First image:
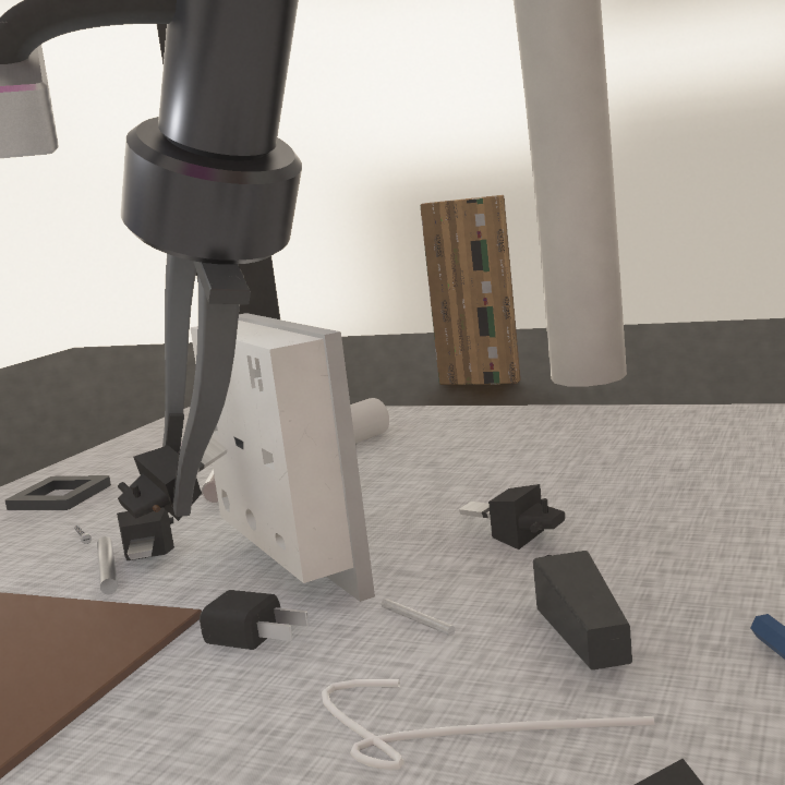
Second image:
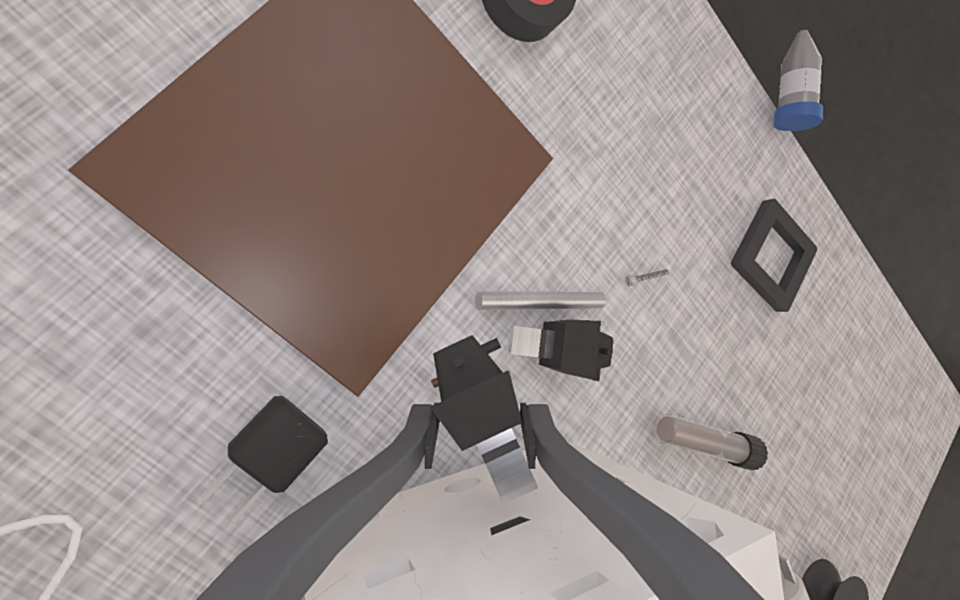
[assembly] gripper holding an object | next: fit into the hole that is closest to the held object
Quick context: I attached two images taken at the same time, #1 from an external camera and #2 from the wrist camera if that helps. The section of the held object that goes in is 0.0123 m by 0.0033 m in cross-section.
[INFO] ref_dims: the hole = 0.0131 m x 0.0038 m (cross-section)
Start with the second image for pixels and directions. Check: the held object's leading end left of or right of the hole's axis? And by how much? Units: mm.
6 mm right
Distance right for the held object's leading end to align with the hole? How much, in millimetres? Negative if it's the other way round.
-6
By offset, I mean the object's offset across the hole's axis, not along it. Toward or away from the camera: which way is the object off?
Away from the camera
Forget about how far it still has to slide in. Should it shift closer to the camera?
Yes
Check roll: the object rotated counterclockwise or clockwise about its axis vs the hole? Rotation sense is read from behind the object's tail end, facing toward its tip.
clockwise
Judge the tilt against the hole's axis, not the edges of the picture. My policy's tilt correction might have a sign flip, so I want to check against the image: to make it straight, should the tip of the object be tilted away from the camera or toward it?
The tip should be tilted away from the camera.
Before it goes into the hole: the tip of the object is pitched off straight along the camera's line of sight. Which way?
Toward the lens
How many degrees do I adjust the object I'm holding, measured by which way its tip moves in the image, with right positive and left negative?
-15.4°
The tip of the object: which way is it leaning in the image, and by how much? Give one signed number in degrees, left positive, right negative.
-15.4°
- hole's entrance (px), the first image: [239, 443]
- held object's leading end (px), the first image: [220, 445]
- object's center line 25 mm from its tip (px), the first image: [177, 474]
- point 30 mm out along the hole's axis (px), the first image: [177, 457]
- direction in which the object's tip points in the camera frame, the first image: [0.71, -0.51, 0.48]
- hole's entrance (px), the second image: [508, 524]
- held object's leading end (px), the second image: [521, 495]
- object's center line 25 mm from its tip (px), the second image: [487, 421]
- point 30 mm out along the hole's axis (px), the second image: [492, 431]
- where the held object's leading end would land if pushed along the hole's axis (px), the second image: [524, 517]
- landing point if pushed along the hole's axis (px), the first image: [235, 442]
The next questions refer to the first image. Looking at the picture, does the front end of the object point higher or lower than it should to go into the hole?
higher
